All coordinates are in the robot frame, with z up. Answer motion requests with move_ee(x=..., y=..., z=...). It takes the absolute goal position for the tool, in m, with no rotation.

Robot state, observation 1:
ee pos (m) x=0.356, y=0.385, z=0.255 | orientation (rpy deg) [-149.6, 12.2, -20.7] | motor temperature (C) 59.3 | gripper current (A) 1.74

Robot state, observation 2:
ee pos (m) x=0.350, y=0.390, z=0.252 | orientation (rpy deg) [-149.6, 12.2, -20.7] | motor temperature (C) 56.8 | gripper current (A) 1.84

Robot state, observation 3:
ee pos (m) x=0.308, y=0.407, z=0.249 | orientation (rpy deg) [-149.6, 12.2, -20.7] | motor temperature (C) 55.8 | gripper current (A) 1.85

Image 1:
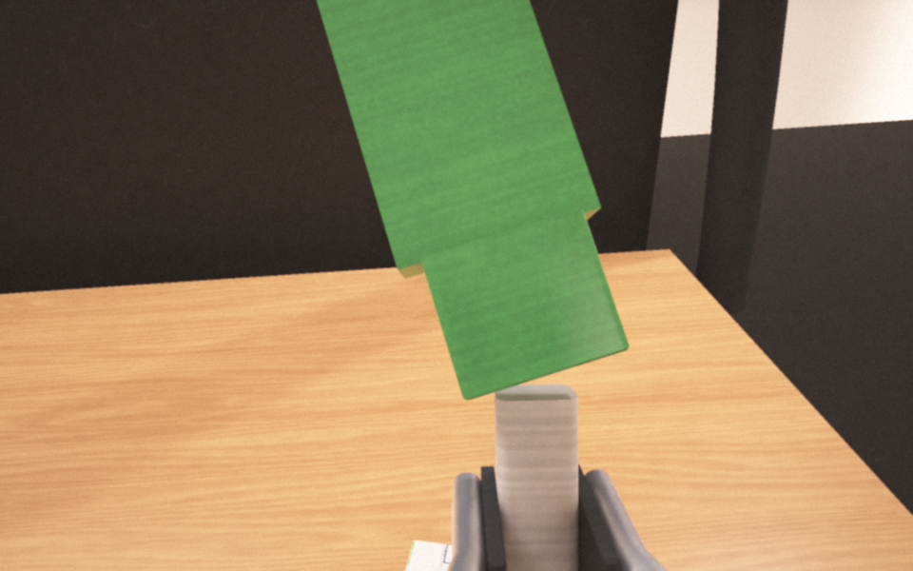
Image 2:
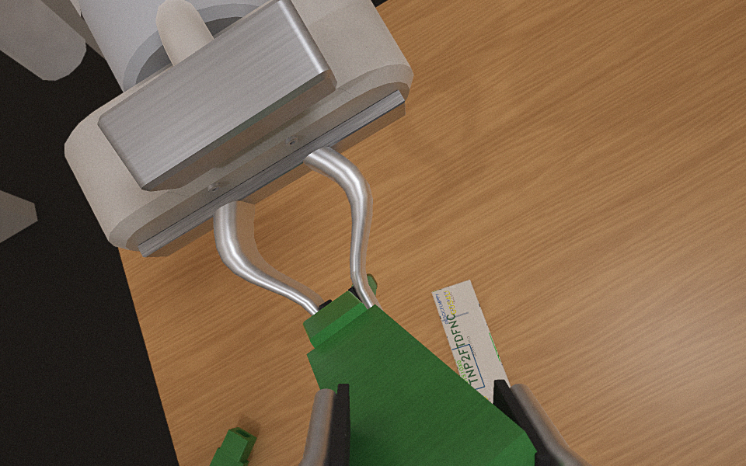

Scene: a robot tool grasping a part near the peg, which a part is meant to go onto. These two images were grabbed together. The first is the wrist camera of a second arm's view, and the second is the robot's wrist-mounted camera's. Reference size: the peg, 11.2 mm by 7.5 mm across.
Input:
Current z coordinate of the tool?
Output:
0.249
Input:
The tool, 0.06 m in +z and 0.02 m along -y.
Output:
move_ee(x=0.308, y=0.387, z=0.309)
